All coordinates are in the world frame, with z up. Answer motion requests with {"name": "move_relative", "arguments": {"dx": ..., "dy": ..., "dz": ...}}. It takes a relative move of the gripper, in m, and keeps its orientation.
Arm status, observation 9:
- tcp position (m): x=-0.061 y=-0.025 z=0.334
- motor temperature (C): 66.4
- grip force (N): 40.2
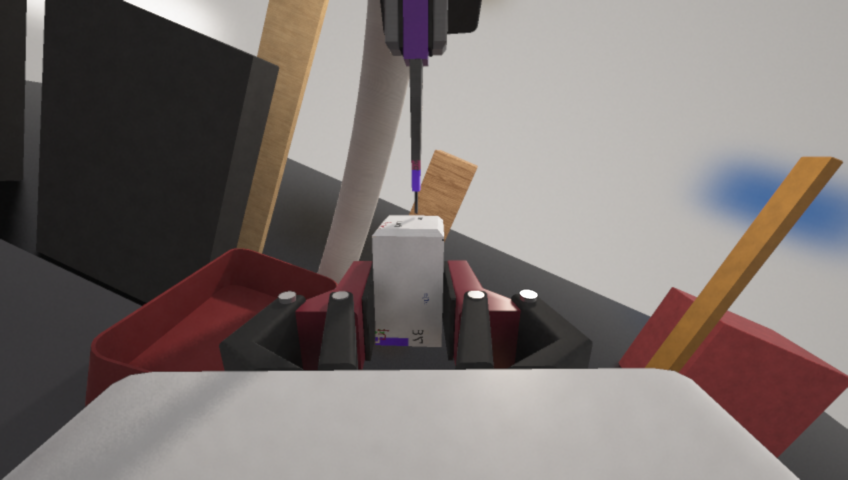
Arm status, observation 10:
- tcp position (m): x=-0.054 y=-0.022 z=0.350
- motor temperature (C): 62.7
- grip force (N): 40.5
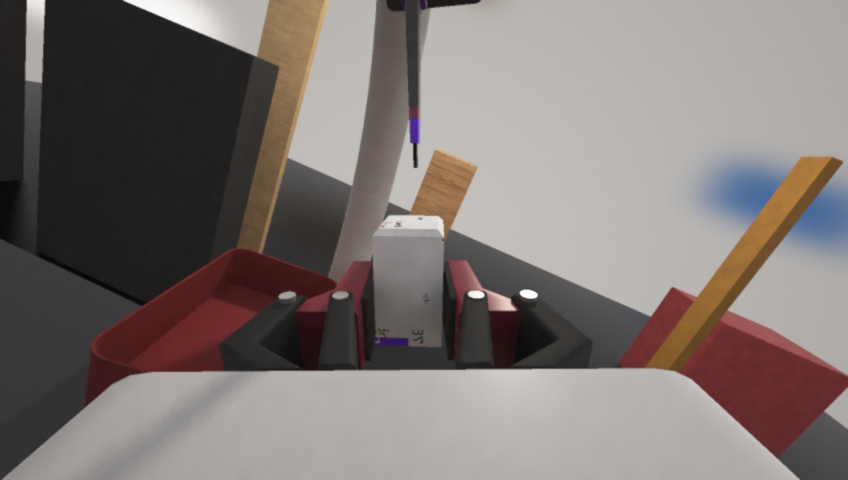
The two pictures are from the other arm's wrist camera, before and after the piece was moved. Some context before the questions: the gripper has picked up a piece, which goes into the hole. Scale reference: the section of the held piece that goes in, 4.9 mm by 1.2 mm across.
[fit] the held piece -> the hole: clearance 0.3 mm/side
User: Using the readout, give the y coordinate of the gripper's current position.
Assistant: -0.022
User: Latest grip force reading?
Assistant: 40.5 N
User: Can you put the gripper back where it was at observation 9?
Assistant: {"name": "move_relative", "arguments": {"dx": -0.007, "dy": -0.003, "dz": -0.016}}
